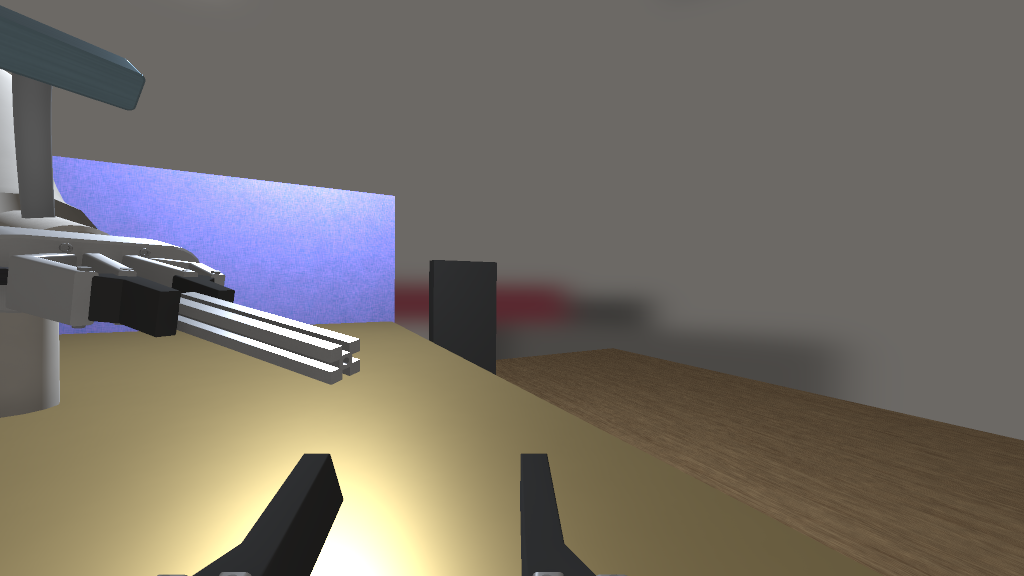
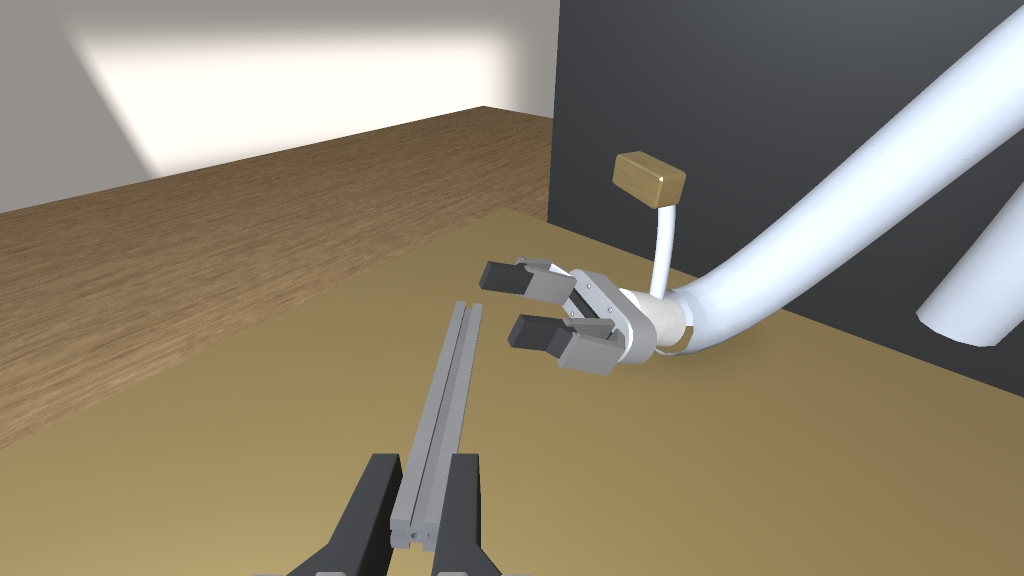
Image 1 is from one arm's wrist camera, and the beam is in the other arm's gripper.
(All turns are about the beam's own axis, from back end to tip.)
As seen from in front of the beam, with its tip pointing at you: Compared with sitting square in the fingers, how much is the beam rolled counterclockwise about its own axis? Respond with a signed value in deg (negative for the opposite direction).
9
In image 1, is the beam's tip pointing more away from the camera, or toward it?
toward
